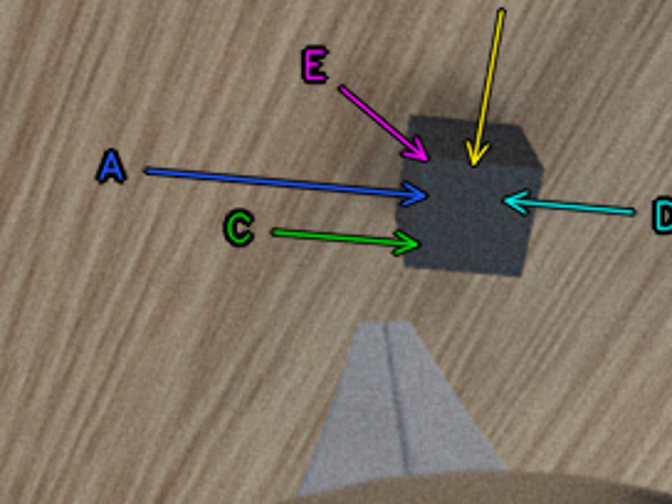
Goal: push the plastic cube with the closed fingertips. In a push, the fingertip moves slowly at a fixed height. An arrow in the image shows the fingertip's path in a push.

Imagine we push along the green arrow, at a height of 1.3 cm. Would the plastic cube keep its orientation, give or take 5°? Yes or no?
No
